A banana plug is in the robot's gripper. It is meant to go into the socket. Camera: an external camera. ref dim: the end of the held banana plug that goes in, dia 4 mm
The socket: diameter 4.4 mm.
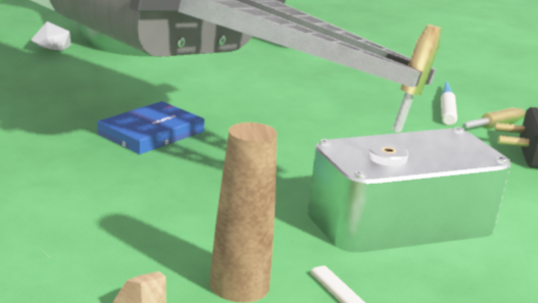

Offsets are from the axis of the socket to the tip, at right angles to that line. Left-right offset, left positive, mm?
-1.7 mm
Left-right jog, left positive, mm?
1.7 mm
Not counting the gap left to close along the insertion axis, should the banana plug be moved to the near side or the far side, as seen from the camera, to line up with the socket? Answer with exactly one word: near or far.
far
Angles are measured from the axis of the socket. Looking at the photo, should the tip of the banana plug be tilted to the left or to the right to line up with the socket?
To the right.
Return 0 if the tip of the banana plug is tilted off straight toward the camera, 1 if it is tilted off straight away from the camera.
0
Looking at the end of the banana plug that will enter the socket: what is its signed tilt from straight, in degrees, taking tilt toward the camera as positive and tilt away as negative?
7.1°
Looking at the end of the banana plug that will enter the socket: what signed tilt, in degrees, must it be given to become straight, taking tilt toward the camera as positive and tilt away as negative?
-7.1°
